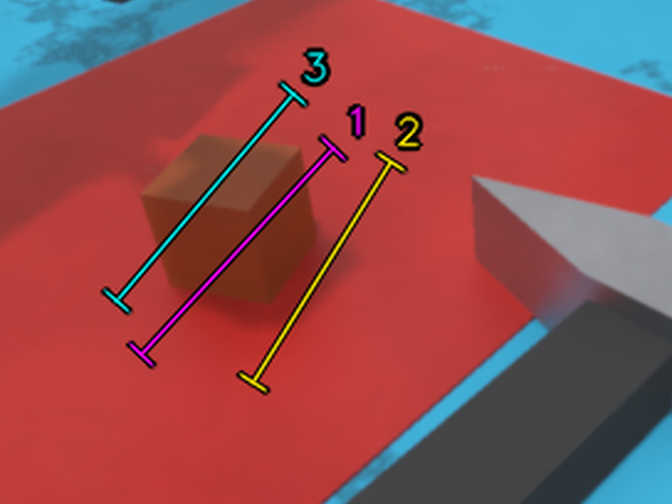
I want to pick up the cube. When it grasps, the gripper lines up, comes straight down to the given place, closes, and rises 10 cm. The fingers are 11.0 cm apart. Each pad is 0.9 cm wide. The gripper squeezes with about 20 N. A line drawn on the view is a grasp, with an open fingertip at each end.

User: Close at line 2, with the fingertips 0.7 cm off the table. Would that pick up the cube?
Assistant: No
